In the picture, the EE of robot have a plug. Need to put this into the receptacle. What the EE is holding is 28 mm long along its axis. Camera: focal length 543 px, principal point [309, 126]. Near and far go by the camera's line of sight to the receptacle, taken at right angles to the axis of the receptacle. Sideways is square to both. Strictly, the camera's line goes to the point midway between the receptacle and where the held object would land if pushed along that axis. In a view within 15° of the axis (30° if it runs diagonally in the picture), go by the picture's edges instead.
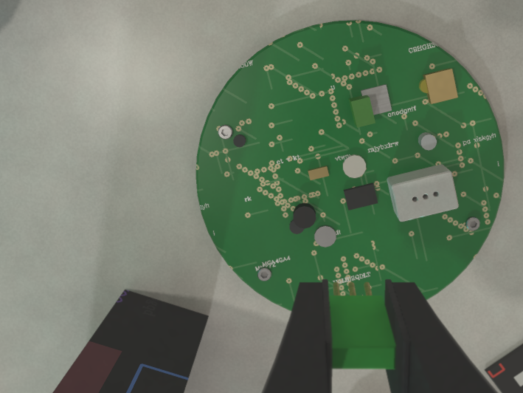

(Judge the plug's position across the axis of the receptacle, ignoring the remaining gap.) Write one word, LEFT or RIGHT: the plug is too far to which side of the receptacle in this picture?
LEFT

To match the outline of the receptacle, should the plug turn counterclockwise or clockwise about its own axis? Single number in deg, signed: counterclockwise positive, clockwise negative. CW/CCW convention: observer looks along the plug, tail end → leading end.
14

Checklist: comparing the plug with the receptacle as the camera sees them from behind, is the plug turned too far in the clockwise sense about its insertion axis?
Yes

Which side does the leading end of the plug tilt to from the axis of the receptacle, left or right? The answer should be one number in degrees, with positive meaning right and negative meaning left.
2

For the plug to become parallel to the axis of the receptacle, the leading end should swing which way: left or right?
left

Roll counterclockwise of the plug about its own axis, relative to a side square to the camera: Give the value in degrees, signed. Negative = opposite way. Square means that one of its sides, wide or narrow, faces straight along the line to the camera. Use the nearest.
-9
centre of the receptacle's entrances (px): [425, 196]
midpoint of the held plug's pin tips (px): [351, 284]
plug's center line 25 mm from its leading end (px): [361, 349]
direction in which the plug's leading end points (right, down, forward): [0.00, -0.18, 0.98]
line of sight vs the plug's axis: 27°
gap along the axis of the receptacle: 54.3 mm
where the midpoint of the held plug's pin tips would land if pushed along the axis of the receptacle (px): [335, 210]
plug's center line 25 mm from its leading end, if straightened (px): [364, 346]
